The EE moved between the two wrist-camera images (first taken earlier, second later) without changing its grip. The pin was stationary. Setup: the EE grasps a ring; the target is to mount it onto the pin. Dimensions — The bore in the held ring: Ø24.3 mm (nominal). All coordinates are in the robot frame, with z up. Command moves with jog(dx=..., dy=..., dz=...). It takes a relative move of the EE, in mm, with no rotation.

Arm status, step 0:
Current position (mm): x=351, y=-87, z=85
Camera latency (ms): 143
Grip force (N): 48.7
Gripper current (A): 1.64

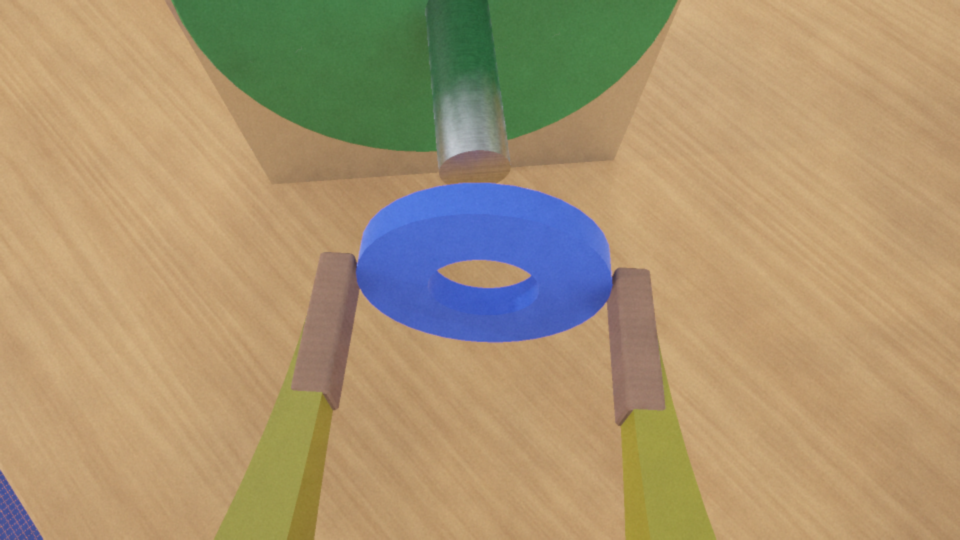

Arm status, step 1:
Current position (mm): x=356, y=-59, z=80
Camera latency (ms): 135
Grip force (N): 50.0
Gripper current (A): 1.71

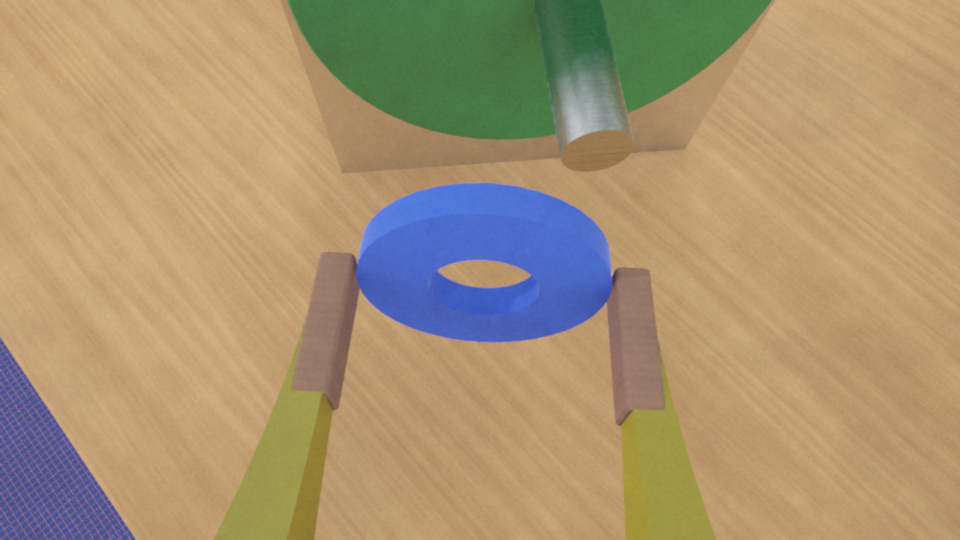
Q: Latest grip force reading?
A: 50.0 N

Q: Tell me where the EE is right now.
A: x=356, y=-59, z=80
